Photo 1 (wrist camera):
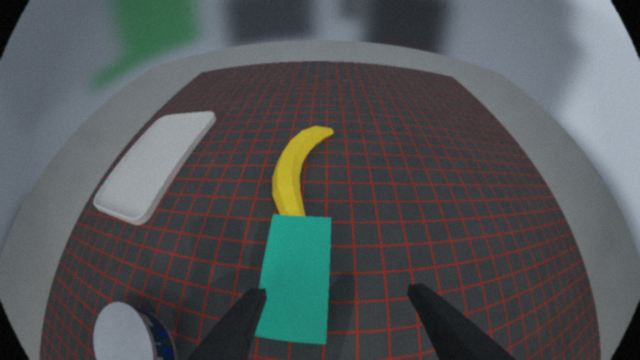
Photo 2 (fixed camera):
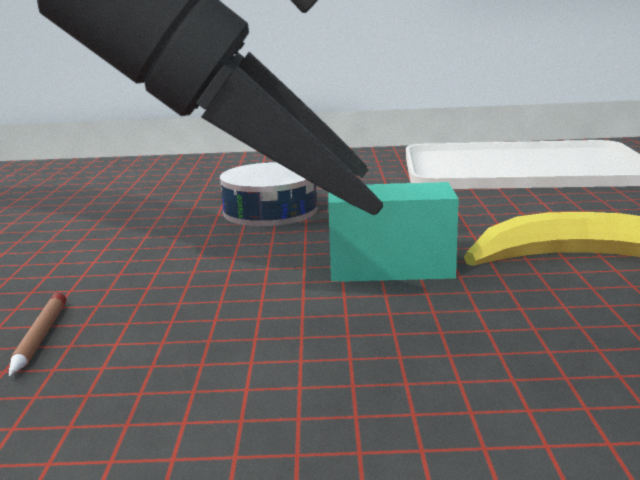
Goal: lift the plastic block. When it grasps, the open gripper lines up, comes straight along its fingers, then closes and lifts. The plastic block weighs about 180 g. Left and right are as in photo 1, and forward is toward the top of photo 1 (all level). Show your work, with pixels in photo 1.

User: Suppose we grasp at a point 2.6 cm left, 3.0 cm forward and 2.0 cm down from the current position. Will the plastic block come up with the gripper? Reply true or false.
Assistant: Open fingertips: (241, 254) and (354, 257)
Their height above the table: 4.6 cm
Way in: clear.
The fingers overlap it by 2.0 cm from their tips.
Width at the pads: 4.2 cm
Once gripped, the pads press on it head-on.
Weight: about 180 g
Center of mass: (298, 284)
The pads can hold that.
Answer: true
